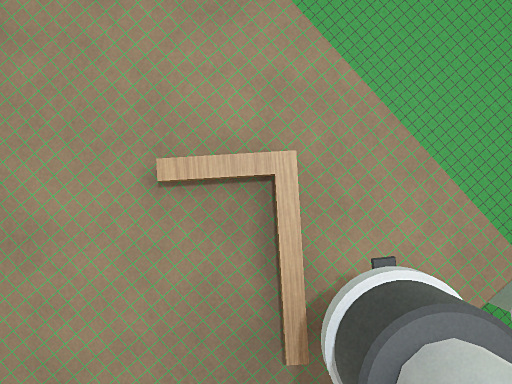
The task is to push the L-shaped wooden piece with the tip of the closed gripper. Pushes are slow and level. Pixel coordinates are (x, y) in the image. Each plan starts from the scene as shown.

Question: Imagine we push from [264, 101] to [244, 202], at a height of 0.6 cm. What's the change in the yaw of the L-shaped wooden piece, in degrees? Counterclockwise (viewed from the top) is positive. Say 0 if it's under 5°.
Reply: 9

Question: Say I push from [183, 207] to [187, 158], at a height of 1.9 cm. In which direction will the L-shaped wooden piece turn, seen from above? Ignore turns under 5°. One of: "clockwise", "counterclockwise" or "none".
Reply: clockwise

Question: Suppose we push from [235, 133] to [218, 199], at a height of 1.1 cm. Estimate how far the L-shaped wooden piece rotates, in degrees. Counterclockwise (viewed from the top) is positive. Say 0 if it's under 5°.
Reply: 17

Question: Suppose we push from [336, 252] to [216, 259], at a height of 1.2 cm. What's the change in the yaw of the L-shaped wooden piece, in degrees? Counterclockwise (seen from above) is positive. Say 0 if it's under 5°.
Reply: -36

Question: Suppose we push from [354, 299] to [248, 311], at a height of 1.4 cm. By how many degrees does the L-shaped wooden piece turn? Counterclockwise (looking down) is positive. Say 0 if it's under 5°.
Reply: -24

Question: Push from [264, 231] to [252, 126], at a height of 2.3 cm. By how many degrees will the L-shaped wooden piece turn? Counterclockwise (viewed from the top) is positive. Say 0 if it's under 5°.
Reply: 0

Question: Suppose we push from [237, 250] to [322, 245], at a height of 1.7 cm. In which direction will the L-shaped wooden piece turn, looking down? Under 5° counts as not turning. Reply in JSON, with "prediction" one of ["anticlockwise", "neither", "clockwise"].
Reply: {"prediction": "anticlockwise"}

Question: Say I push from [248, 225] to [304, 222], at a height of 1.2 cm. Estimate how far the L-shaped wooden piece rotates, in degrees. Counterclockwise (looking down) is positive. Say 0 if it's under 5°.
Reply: 0

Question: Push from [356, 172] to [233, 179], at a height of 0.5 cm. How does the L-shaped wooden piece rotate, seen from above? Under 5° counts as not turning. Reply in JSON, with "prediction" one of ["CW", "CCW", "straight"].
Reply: {"prediction": "CCW"}

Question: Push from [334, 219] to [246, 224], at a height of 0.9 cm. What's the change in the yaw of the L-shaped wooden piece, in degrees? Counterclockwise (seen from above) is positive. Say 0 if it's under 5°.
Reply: 0

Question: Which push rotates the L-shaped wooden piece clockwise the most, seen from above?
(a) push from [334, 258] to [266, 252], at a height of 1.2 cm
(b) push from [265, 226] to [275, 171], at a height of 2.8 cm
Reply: (a)

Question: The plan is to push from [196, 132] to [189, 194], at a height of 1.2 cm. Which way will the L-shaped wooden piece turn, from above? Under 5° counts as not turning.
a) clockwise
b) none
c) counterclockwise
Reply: c

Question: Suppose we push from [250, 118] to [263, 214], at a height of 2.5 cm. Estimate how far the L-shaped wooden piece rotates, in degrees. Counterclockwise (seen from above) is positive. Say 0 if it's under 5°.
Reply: 0

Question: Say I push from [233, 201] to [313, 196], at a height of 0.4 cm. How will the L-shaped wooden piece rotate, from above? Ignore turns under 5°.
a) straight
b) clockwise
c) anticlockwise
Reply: b
